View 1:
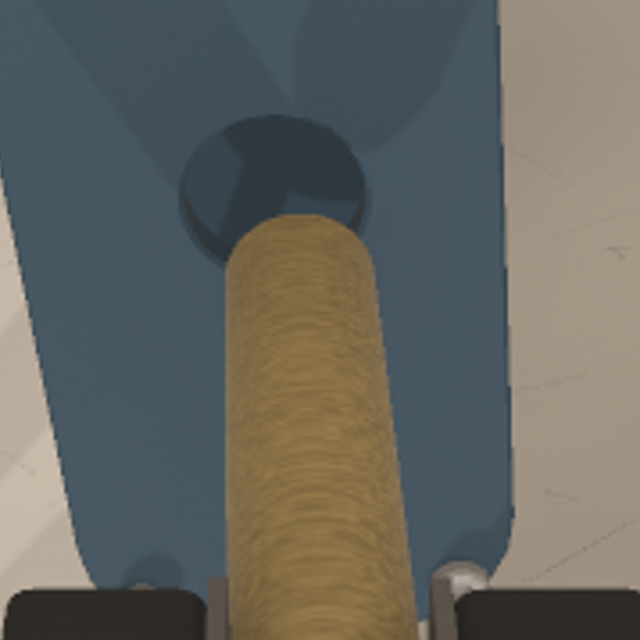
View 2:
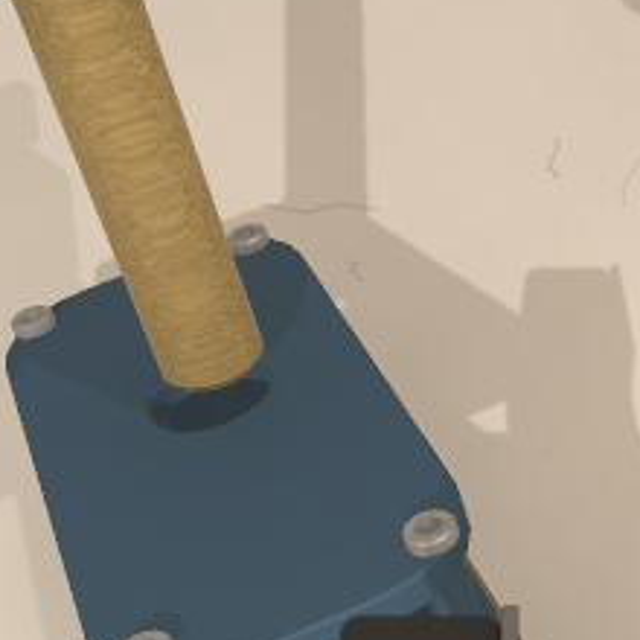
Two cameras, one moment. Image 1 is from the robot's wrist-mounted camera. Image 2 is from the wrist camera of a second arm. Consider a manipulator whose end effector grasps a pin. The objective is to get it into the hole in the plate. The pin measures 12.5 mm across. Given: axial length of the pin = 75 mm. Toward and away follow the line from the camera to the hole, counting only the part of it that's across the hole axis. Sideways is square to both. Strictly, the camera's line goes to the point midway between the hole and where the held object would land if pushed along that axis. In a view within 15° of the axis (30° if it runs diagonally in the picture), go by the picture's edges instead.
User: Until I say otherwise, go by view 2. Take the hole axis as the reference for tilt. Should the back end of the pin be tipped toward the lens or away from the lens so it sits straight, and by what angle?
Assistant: Toward the lens, 2°
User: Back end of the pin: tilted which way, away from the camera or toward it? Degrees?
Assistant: Away from the camera, 2°
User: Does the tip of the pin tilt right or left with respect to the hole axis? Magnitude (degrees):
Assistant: 1° left
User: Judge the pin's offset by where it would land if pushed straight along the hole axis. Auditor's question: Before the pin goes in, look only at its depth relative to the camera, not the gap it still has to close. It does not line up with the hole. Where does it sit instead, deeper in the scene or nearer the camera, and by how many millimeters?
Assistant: Nearer the camera, 4.0 mm
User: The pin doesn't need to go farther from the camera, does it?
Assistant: Yes, it does.
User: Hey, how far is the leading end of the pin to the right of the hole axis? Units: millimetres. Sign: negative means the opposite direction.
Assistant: 1.8
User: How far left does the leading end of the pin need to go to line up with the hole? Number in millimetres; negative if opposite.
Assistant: 1.8
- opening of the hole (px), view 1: (275, 200)
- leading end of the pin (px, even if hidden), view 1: (298, 270)
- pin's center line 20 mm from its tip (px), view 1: (307, 402)
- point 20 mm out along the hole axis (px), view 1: (275, 330)
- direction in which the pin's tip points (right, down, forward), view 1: [-0.02, -0.60, 0.80]
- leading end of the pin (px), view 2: (216, 369)
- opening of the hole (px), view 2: (210, 391)
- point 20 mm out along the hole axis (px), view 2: (151, 251)
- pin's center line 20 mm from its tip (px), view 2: (160, 219)
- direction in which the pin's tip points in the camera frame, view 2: [0.19, 0.77, 0.61]
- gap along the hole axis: 4.9 mm
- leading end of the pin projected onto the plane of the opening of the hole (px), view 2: (230, 402)
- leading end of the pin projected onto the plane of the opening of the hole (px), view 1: (298, 240)
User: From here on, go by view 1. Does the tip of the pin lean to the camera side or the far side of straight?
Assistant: It leans to the far side, by 2°.
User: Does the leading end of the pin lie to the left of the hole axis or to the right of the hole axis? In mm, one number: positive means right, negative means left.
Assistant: 2.0
